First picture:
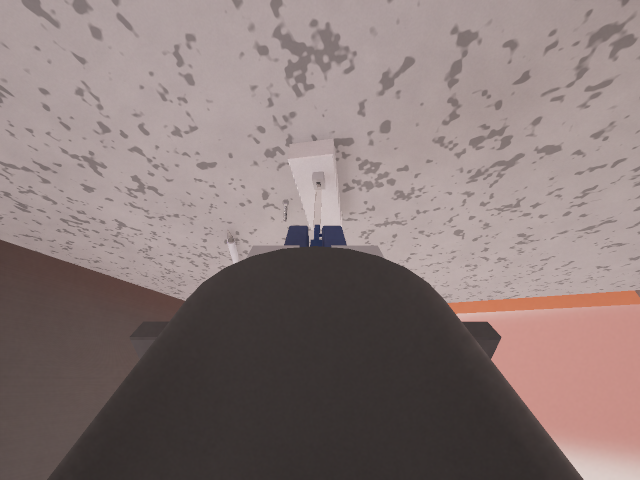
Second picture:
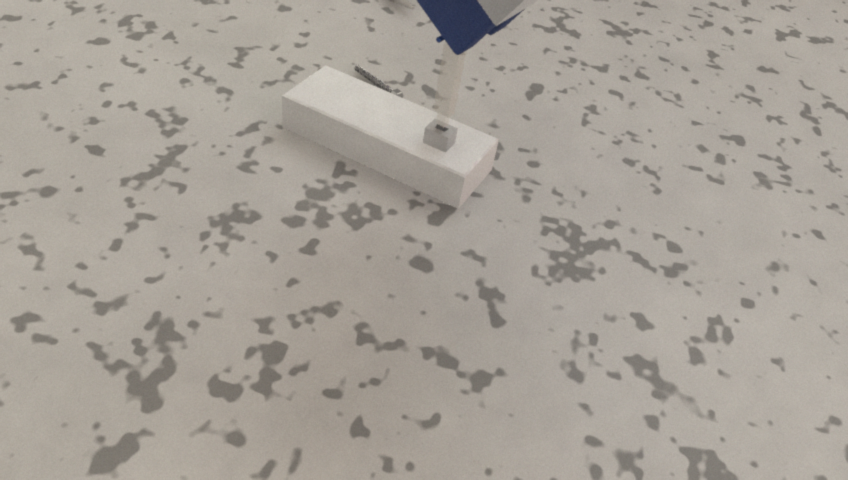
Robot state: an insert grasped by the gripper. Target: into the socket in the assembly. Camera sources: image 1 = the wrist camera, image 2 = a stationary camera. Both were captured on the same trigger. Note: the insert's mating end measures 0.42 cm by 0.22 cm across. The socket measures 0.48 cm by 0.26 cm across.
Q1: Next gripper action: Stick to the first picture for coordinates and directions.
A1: Twist the insert 10° counterclockwise, as seen from its back end. Then guide it straight in.
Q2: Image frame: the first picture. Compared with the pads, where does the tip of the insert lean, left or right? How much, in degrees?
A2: 2° right
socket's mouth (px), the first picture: (318, 184)
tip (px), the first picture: (318, 186)
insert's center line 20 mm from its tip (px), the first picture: (317, 212)
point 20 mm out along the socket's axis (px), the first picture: (317, 209)
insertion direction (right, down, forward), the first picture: [0.04, -0.85, 0.53]
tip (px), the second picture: (441, 124)
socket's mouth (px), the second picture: (441, 128)
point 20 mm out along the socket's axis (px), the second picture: (450, 77)
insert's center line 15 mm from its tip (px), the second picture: (448, 86)
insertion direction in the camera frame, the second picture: [-0.12, 0.71, 0.69]
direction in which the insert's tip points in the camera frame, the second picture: [-0.13, 0.71, 0.69]
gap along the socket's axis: 1.5 mm
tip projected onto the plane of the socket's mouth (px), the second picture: (440, 127)
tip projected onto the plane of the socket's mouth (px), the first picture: (318, 184)
